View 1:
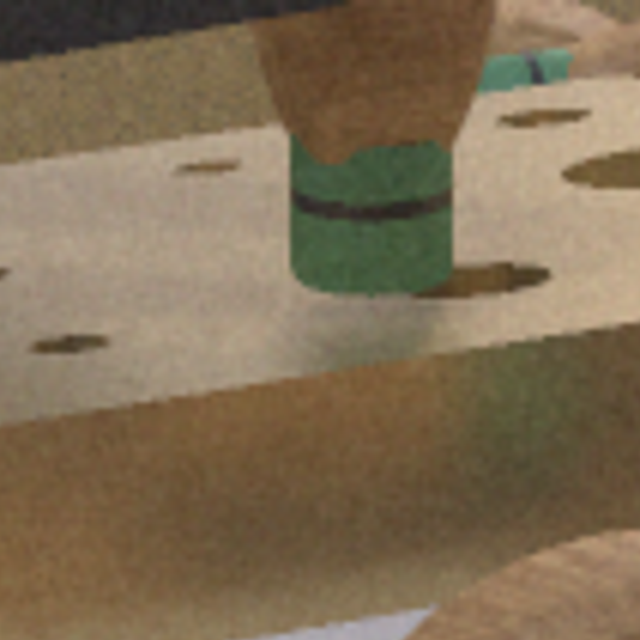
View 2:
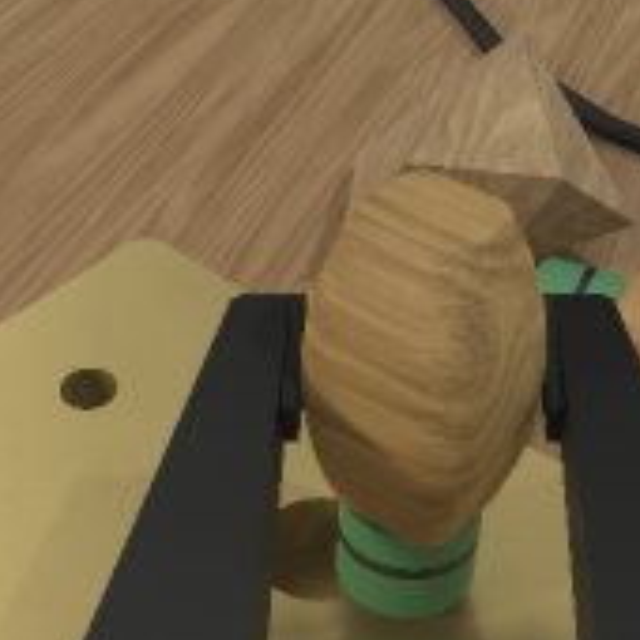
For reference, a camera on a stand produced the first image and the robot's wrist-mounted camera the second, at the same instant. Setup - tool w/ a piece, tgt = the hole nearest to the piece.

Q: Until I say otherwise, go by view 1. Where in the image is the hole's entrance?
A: (471, 280)
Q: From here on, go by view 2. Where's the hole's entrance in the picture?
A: (320, 548)
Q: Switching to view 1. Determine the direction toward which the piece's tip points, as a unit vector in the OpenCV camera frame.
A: [0.02, 0.85, 0.52]
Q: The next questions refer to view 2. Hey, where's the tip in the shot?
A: (405, 570)
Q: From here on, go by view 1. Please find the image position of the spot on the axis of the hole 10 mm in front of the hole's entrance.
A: (465, 182)
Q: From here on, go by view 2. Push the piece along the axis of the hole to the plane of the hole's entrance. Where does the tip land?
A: (405, 582)
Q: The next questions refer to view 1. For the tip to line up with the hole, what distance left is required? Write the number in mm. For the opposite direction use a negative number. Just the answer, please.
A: -10.3
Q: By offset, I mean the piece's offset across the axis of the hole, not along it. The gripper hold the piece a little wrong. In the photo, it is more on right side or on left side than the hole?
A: Left side
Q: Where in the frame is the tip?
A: (371, 273)
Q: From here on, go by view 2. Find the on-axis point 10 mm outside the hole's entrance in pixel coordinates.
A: (318, 502)
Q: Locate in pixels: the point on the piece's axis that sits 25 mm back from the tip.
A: (417, 427)
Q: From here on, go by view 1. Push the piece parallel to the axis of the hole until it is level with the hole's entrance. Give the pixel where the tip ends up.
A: (373, 300)
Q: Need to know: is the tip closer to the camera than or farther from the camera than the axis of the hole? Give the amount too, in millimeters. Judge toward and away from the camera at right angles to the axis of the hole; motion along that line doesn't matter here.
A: 6.1 mm closer
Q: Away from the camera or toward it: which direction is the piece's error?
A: Toward the camera.
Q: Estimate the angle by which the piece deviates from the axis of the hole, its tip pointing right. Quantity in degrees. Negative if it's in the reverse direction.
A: -4.0
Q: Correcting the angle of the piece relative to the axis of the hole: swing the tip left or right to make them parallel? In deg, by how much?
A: 4.0 degrees right
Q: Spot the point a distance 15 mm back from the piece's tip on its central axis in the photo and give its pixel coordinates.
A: (371, 126)
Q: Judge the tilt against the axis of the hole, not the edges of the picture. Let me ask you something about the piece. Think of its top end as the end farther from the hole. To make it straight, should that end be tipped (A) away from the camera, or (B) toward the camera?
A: A
